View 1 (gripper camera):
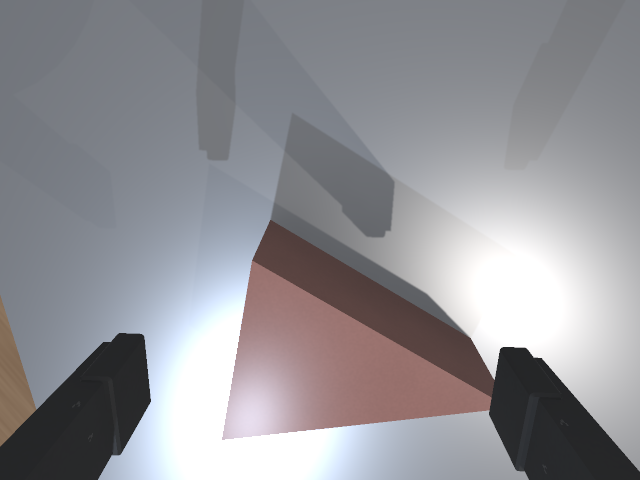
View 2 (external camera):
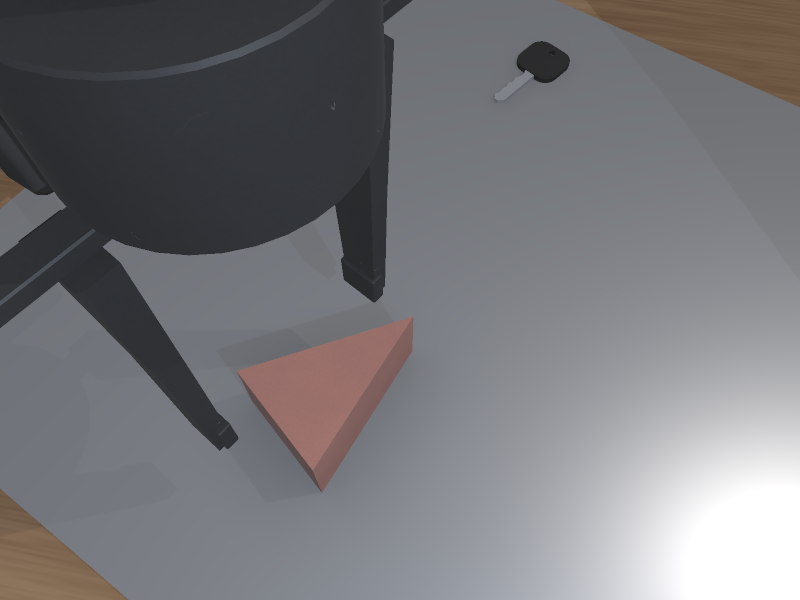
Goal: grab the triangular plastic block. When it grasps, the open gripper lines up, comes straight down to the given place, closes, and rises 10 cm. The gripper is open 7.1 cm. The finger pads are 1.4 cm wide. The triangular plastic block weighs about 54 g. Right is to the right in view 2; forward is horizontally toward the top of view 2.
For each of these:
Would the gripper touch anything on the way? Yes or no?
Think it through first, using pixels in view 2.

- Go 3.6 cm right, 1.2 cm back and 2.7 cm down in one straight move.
Path of the gripper's tip: (294, 354) to (392, 409)
Height above the table: 5.0 cm to 2.2 cm
After 2.8 cm, a finger hits the triangular plastic block at (410, 321).
Answer: Yes
